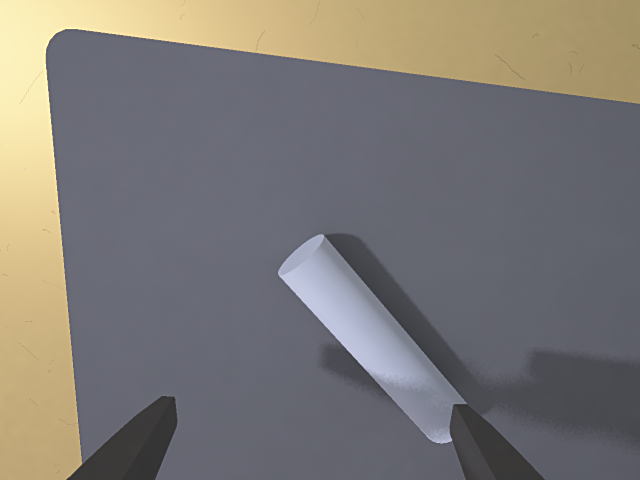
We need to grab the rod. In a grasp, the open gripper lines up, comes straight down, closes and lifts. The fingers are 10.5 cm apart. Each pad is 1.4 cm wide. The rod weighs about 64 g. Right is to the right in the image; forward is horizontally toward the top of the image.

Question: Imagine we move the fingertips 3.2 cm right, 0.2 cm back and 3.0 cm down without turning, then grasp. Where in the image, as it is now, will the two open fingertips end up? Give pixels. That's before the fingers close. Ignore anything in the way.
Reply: (270, 365) and (499, 371)

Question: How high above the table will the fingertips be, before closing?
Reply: 3.0 cm

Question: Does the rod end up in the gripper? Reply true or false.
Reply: false

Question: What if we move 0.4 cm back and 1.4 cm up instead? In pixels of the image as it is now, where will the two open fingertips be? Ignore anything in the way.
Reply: (163, 446) and (462, 454)

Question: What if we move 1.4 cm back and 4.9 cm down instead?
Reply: (213, 361) and (417, 366)

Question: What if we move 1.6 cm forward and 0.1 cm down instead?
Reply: (172, 371) and (454, 379)
